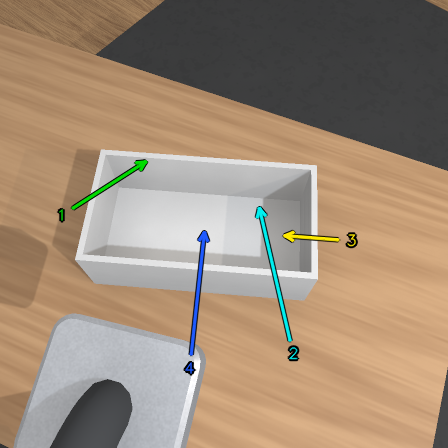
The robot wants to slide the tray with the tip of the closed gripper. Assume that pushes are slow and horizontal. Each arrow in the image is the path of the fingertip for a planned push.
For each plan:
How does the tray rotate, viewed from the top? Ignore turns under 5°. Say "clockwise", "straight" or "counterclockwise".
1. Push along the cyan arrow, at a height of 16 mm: counterclockwise
